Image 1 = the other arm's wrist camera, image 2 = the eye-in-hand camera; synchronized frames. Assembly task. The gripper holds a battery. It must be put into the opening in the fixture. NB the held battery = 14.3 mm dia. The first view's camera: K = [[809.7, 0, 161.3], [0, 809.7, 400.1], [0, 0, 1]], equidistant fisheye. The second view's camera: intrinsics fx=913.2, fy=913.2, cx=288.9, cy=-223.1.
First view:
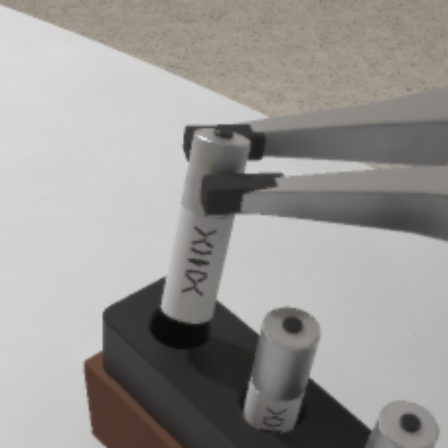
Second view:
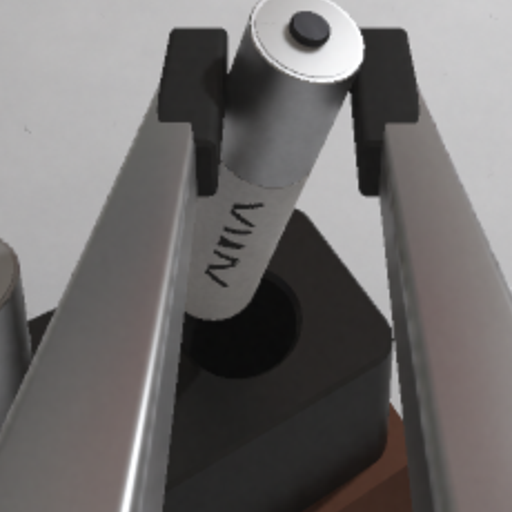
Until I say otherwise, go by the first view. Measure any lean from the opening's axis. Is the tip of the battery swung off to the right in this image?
No.

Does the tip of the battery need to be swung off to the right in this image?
Yes.

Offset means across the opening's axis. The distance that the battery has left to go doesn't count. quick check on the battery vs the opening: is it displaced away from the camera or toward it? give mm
toward the camera, 4 mm

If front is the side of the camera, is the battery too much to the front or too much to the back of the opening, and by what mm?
Too much to the front, 4 mm.

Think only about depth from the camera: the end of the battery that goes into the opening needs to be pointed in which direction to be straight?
Away from the camera

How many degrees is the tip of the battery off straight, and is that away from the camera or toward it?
18°, toward the camera
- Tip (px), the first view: (186, 311)
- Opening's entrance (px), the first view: (181, 325)
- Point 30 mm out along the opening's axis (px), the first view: (189, 244)
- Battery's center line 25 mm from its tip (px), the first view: (204, 227)
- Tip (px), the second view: (209, 270)
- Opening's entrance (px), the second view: (239, 318)
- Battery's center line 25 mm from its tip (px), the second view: (253, 163)
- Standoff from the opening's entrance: 10 mm
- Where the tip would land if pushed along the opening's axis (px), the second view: (211, 319)
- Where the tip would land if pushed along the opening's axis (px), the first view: (183, 336)
